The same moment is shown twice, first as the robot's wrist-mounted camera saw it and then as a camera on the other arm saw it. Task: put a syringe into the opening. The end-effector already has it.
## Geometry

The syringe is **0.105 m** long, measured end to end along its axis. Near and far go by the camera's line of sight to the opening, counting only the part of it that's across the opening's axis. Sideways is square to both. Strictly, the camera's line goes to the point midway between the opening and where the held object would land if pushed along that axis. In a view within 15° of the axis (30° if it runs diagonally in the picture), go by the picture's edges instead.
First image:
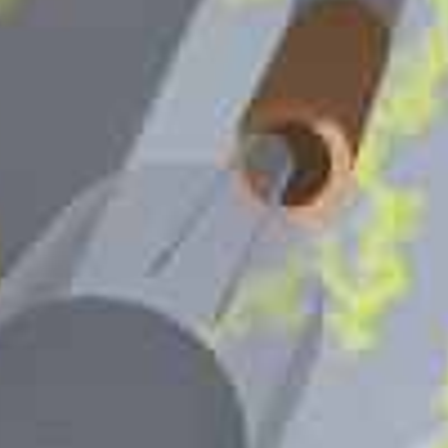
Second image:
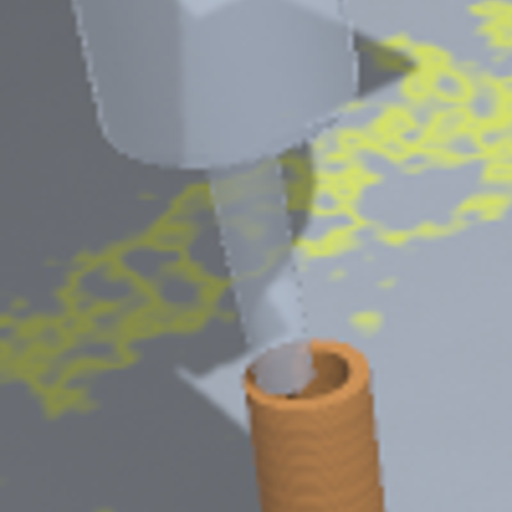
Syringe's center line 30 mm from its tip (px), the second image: [213, 16]
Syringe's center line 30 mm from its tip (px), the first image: [140, 369]
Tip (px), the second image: [285, 378]
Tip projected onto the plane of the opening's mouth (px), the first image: [265, 159]
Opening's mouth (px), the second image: [306, 374]
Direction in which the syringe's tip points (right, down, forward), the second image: [0.16, 0.79, 0.59]
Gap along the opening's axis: 0.3 mm
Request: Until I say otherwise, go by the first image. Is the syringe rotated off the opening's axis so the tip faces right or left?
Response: Right
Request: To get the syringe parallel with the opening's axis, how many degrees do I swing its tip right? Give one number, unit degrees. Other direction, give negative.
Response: -3.1
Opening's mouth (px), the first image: [287, 165]
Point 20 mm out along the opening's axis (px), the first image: [229, 306]
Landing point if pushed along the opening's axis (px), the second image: [285, 381]
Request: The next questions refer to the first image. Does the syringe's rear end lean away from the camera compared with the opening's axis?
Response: No
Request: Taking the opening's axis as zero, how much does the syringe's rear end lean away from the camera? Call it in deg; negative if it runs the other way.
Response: -1.7
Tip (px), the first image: [264, 161]
